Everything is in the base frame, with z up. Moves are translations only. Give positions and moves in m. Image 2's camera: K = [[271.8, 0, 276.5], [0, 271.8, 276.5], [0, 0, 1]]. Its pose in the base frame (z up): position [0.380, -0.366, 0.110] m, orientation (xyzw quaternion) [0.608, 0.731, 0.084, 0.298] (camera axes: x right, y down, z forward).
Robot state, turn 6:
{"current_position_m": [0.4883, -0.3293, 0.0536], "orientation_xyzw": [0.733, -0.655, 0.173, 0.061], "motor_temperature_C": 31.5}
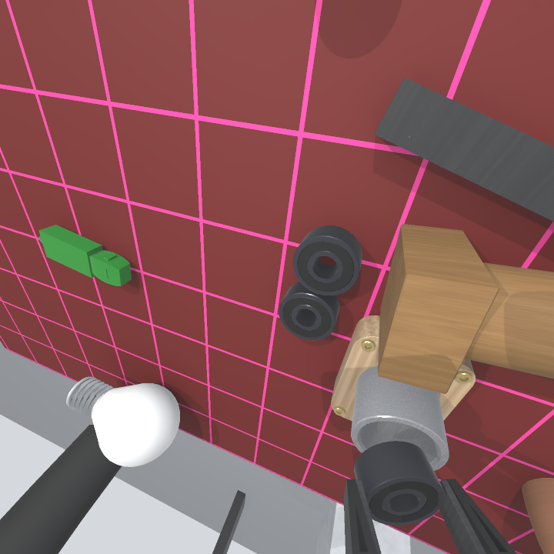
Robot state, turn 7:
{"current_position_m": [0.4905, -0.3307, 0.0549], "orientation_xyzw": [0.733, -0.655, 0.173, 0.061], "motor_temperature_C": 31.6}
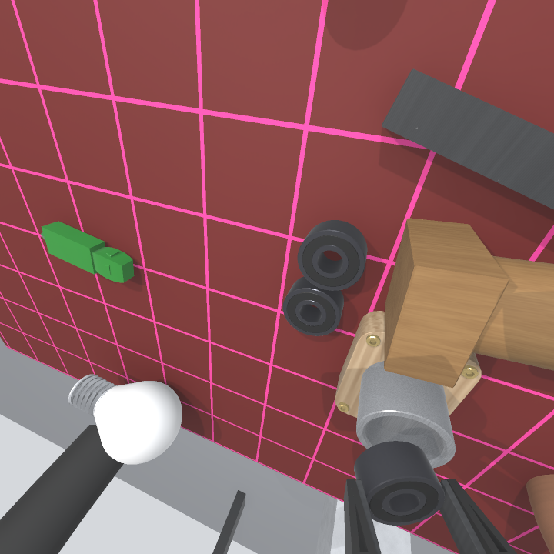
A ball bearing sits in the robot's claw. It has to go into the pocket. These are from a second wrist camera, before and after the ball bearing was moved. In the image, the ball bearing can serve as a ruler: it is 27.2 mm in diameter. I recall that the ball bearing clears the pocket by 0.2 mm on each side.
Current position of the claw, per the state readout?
[0.4905, -0.3307, 0.0549]

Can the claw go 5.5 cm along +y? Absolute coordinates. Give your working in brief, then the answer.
Now at [0.4905, -0.3307, 0.0549]
Move by [0.0000, 0.0550, 0.0000]
x: 0.4905 + 0.0000 = 0.4905
y: -0.3307 + 0.0550 = -0.2757
z: 0.0549 + 0.0000 = 0.0549
Final answer: [0.4905, -0.2757, 0.0549]

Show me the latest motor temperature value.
31.6 C
